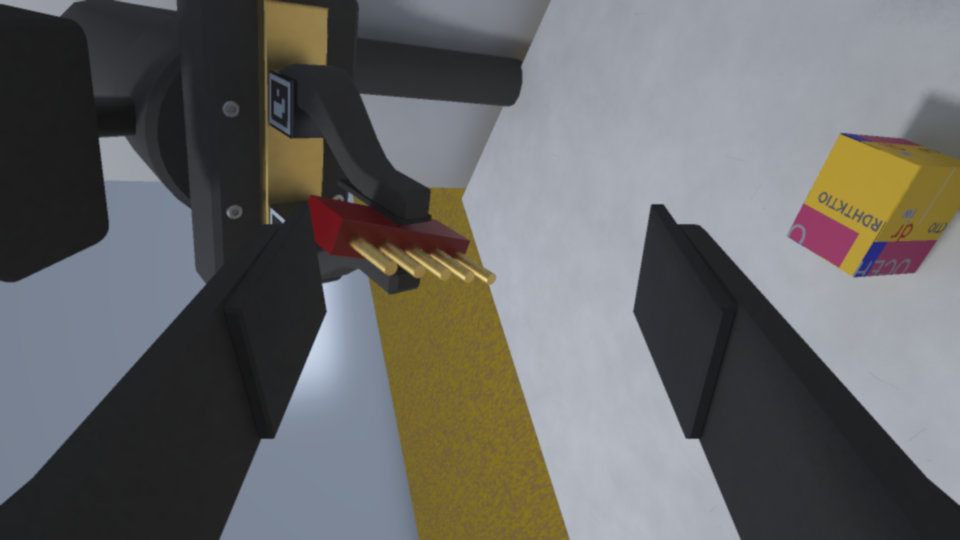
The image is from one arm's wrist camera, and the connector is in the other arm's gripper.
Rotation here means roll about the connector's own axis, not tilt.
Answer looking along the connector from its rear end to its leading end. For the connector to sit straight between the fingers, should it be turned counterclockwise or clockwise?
clockwise
